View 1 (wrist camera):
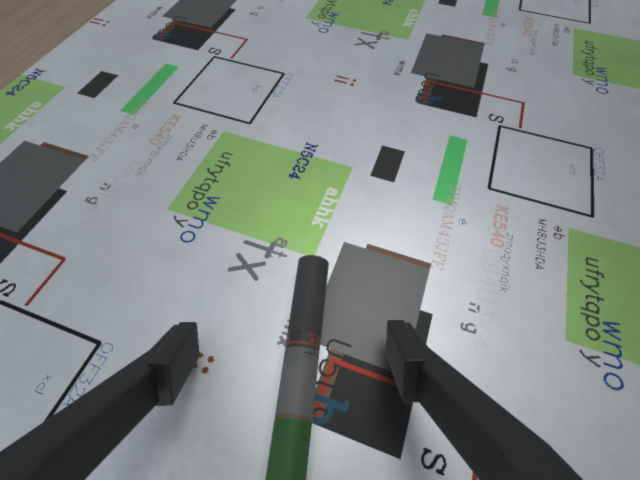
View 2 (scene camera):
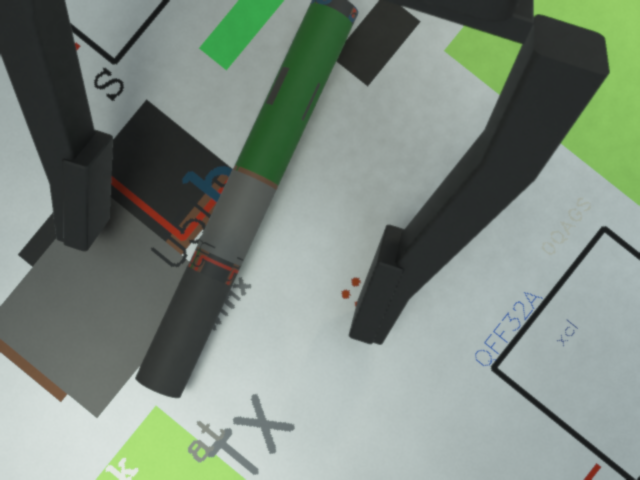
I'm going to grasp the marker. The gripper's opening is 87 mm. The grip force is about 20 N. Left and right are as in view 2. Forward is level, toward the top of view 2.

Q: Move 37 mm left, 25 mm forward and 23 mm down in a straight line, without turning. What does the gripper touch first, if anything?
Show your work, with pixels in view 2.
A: Path of the gripper's tip: (225, 276) to (130, 205)
Height above the table: 10 mm to -13 mm
After 9 mm, a finger hits the table at (341, 286).
Answer: The table
